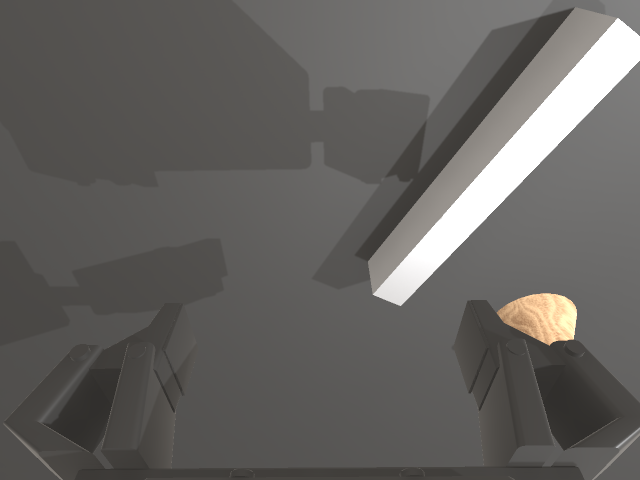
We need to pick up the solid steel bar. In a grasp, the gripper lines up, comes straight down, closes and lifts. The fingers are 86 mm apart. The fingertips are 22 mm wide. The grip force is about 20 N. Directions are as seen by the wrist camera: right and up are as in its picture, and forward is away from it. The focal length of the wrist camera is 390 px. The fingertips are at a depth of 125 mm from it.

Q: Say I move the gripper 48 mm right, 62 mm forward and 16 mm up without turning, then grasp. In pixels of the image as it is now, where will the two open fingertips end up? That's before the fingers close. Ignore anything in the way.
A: (334, 266) and (514, 264)

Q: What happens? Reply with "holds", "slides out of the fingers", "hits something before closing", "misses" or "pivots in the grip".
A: holds
